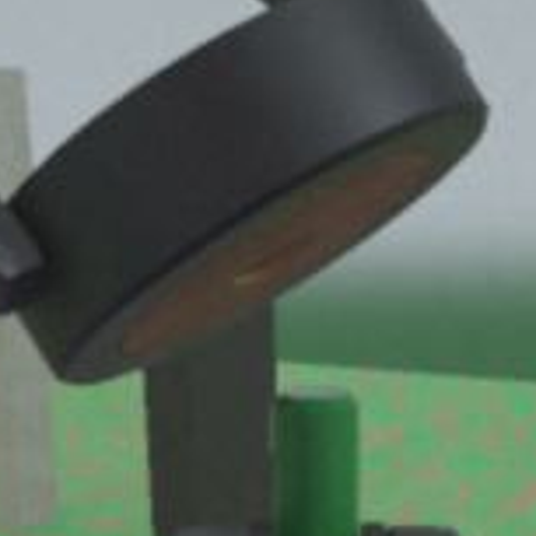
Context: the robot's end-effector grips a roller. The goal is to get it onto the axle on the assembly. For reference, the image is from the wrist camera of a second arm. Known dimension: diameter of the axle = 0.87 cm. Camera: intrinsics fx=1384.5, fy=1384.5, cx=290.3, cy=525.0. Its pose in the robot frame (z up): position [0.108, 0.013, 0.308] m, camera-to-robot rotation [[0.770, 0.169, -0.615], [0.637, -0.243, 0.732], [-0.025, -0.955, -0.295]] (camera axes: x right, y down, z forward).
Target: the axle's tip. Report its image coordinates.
(315,391)
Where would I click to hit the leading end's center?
(276,258)
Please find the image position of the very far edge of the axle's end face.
(315,384)
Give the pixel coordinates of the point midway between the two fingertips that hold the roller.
(256,187)
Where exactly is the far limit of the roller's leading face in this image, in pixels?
(307,280)
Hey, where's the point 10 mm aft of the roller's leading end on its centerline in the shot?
(221,166)
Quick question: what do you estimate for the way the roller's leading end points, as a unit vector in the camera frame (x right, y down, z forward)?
[0.52, 0.86, 0.00]
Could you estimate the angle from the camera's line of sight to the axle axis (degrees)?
78.3
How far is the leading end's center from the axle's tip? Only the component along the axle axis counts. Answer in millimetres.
13.1 mm
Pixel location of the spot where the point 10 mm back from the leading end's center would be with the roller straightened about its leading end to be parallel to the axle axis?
(275,146)
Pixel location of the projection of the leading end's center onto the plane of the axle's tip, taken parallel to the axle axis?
(278,397)
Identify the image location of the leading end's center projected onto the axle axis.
(315,255)
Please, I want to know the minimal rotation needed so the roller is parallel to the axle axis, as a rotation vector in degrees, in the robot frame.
[-8, 34, 0]
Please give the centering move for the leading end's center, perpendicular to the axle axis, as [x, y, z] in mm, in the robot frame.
[1.1, 4.3, 0.0]
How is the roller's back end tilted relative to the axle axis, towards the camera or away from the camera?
Away
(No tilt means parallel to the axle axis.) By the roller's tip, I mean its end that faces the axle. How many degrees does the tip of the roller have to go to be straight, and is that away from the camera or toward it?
16.8°, away from the camera
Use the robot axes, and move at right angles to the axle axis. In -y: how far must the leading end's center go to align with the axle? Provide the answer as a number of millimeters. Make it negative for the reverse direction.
-4.3
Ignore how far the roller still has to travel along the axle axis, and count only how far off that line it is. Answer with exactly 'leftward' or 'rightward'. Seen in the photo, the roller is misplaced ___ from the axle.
leftward
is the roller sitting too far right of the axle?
no
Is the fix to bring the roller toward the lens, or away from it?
Away from the lens, 2.6 mm.
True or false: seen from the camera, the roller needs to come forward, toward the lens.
False
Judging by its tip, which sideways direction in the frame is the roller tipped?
Right
